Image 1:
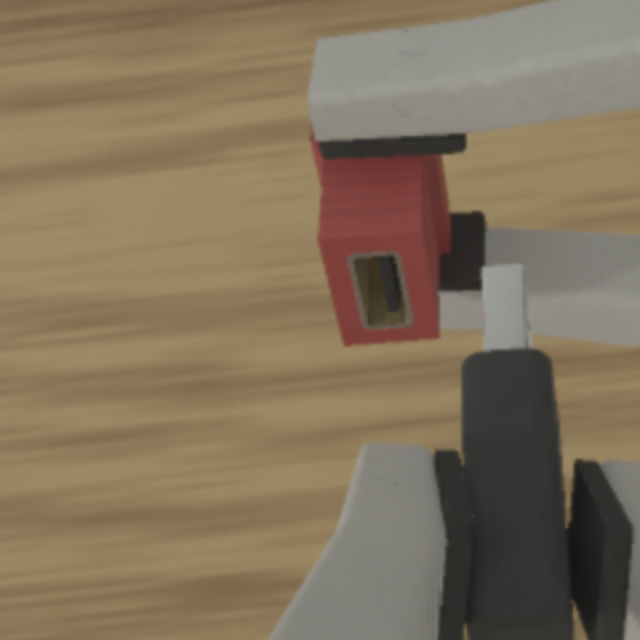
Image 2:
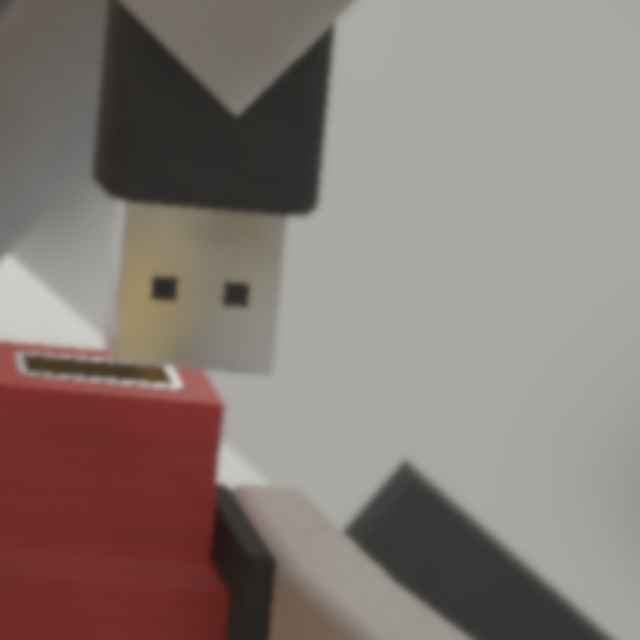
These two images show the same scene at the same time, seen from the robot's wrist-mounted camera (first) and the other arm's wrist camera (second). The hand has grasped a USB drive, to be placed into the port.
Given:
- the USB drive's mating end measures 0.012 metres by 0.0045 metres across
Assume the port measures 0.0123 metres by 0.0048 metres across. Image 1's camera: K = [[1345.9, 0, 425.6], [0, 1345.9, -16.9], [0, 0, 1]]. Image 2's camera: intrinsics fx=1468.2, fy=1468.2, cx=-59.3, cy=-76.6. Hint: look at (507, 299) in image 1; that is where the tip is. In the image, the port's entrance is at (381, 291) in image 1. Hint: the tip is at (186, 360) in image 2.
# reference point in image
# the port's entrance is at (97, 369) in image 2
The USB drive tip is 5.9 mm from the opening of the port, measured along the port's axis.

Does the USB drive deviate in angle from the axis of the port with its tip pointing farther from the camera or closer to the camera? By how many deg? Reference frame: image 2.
Closer, 1°
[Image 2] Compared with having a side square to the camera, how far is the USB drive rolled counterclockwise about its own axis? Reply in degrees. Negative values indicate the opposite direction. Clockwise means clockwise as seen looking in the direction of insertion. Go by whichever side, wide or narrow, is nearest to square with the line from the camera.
13
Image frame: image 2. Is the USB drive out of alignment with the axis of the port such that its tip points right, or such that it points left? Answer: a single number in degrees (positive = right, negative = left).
0
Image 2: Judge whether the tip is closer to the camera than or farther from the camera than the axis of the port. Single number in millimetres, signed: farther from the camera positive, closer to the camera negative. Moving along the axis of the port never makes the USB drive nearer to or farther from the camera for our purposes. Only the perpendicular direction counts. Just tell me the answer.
-13.6
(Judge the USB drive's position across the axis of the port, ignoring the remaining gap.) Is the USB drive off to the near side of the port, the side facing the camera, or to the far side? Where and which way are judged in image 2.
near
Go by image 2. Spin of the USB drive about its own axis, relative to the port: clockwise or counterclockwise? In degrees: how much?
Counterclockwise, 1°
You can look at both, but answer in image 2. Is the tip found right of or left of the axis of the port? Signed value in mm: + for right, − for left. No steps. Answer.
6.8
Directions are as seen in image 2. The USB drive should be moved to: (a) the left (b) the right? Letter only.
a
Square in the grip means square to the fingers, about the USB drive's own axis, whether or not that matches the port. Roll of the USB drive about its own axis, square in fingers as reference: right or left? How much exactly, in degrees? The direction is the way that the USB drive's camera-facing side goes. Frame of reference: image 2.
Right, 14°
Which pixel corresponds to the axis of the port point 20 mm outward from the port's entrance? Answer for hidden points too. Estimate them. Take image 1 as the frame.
(377, 444)
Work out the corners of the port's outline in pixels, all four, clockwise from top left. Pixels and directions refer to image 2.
(21, 354), (164, 367), (175, 386), (26, 372)
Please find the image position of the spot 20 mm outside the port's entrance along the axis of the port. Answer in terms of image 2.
(121, 133)
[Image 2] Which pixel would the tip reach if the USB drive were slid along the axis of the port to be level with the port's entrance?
(178, 439)
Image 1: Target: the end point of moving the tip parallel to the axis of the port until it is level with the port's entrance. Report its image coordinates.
(504, 257)
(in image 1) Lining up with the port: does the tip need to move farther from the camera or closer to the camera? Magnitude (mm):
Farther, 5.5 mm
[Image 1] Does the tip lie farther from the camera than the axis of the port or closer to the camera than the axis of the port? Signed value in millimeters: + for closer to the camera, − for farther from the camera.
5.5
